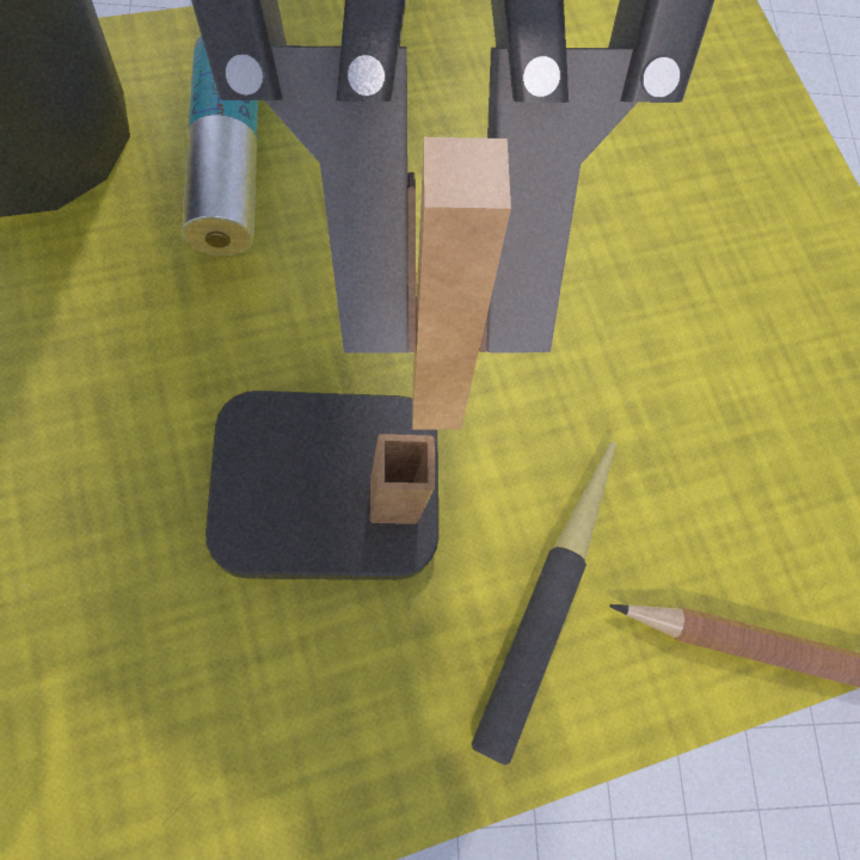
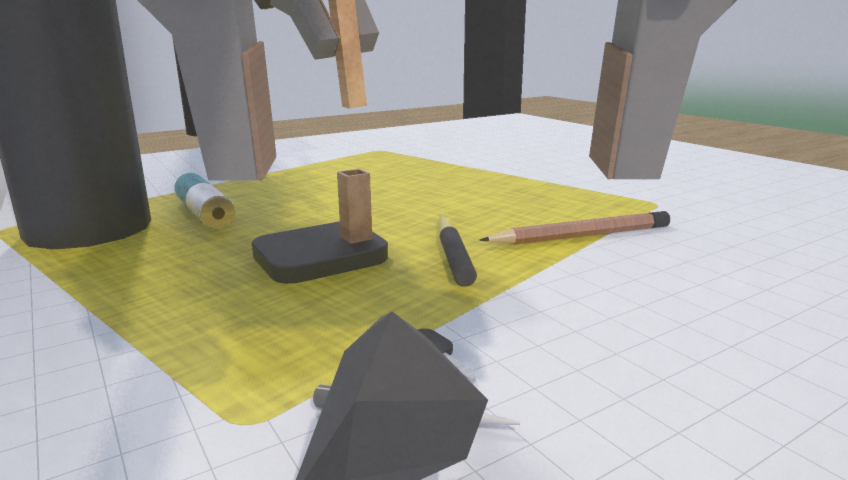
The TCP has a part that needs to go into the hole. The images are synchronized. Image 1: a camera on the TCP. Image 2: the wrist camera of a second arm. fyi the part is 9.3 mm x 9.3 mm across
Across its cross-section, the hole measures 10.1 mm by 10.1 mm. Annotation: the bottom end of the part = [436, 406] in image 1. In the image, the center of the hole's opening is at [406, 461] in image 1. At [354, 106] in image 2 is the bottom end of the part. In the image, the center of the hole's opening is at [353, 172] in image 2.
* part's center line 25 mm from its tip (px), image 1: [444, 348]
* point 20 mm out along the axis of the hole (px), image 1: [415, 433]
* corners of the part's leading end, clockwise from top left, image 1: [412, 384], [460, 384], [461, 429], [412, 429]
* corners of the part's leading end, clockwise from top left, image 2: [342, 106], [359, 103], [367, 105], [349, 108]
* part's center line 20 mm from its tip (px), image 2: [349, 64]
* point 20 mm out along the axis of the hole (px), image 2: [351, 133]
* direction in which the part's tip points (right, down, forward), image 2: [0.08, 0.92, 0.37]
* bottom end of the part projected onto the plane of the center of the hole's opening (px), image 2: [357, 171]
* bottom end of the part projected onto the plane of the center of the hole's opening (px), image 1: [418, 457]

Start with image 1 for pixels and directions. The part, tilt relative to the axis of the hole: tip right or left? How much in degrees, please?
5° right

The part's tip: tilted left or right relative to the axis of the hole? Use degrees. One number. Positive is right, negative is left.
+5

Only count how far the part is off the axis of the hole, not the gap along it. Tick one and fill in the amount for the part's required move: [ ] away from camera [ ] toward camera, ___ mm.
Toward camera, 1.9 mm

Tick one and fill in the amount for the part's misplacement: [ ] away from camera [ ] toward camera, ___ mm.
Away from camera, 1.9 mm

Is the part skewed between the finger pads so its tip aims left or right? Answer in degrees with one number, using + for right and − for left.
-1

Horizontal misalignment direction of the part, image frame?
right
